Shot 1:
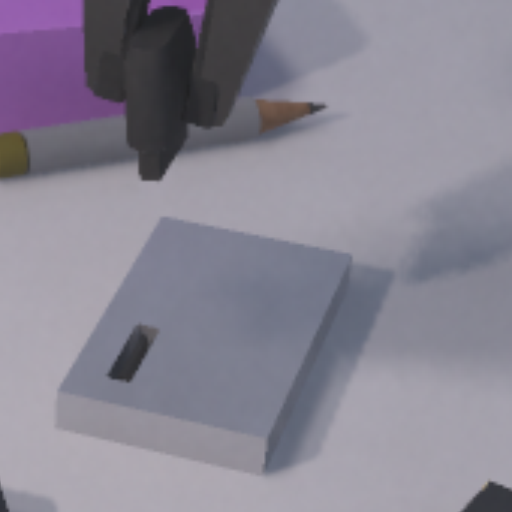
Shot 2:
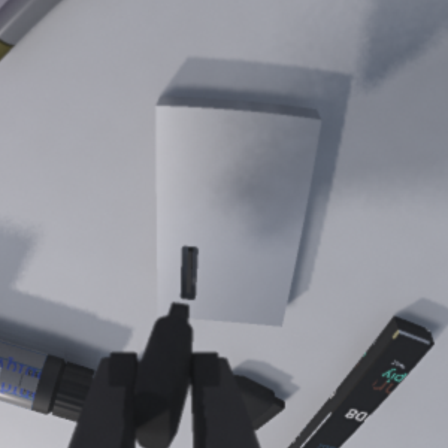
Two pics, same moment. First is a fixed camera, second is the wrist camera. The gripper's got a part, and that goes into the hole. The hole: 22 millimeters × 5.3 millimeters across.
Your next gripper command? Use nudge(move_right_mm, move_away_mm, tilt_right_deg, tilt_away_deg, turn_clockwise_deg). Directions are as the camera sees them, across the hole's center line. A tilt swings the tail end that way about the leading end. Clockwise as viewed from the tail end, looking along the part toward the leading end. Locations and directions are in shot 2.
nudge(0.5, 11.4, 7, 0, 0)
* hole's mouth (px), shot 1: [133, 352]
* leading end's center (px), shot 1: [164, 158]
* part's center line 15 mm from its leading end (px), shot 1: [161, 91]
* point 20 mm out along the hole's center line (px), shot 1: [140, 271]
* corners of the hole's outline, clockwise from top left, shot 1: [136, 323], [160, 328], [130, 382], [105, 377]
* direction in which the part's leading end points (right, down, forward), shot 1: [0.11, 0.85, 0.51]
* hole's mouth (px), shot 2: [189, 274]
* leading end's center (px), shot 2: [179, 334]
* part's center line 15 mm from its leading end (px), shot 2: [166, 377]
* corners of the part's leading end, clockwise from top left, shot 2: [171, 300], [190, 303], [187, 365], [170, 362]
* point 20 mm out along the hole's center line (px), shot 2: [184, 314]
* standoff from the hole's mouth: 40.8 mm
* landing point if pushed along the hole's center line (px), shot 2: [191, 245]
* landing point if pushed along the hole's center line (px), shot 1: [150, 325]

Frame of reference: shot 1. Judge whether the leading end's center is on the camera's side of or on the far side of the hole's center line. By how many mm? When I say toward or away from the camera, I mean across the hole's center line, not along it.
11.0 mm to the far side

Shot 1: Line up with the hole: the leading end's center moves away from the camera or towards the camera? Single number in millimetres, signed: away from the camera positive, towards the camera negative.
-11.0
